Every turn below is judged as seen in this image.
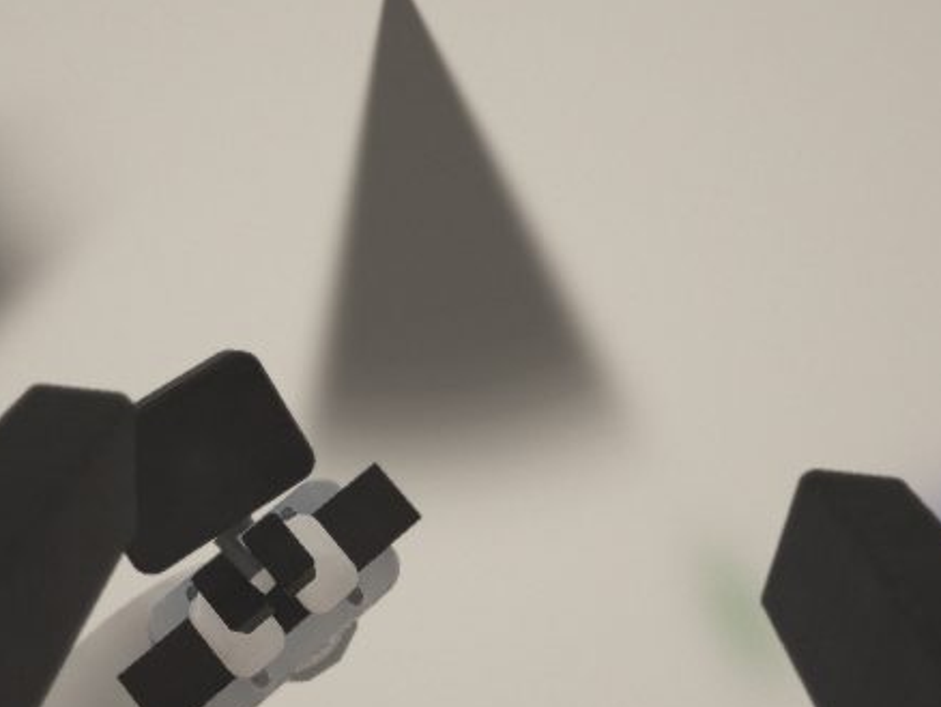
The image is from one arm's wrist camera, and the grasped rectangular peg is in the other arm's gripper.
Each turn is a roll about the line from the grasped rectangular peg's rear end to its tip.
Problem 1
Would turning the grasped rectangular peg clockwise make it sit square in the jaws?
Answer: yes
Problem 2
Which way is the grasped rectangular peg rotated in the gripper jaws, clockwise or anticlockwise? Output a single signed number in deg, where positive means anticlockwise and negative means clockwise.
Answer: +4
